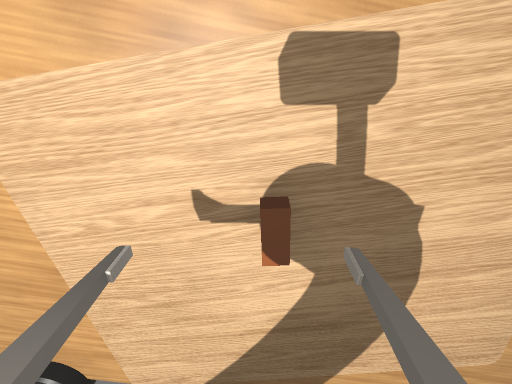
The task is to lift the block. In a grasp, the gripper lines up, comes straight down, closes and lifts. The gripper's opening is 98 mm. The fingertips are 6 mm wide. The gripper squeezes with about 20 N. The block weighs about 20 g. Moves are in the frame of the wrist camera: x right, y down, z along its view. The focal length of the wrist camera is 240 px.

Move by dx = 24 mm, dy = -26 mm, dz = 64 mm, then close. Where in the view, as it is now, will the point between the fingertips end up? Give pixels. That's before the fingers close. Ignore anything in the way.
[276, 194]

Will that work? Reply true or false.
false

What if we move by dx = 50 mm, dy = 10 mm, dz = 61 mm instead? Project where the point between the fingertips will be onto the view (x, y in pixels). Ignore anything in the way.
[314, 243]

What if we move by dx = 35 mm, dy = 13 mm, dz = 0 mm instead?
[313, 279]

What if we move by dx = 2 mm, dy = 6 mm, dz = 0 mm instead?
[241, 262]

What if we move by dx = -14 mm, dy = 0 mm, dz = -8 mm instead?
[202, 255]
